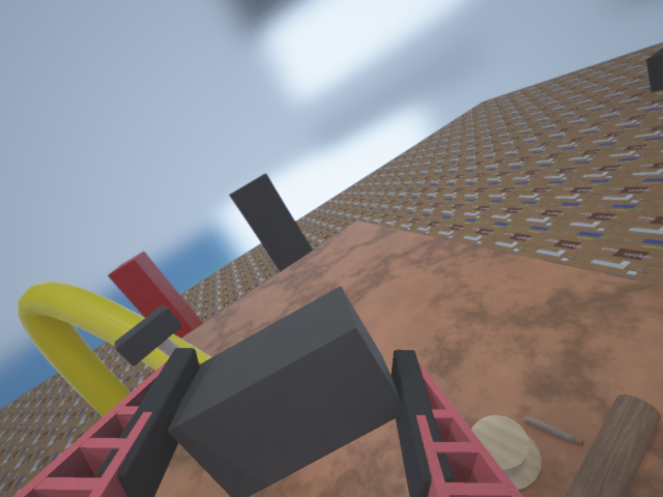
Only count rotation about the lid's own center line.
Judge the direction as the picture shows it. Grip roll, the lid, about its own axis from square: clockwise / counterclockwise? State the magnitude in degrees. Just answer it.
29° counterclockwise

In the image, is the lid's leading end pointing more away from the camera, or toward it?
Away
